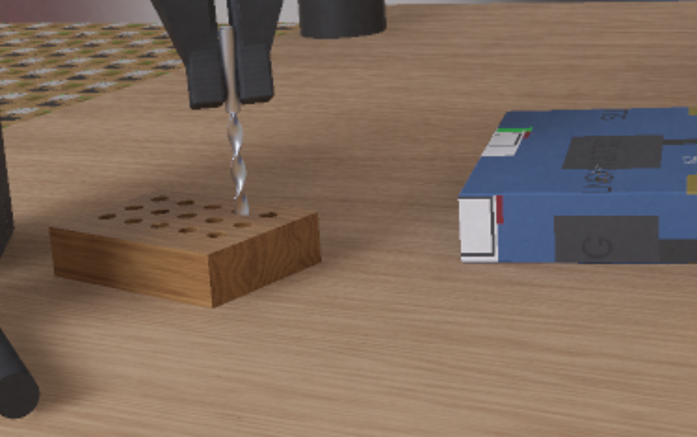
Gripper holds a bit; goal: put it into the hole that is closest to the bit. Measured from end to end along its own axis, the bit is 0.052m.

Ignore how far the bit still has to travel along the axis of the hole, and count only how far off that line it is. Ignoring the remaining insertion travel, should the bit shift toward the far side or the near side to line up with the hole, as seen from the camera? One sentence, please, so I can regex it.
It should shift toward the near side.
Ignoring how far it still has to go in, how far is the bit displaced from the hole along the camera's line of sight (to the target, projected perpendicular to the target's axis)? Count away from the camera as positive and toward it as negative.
+3.0 mm
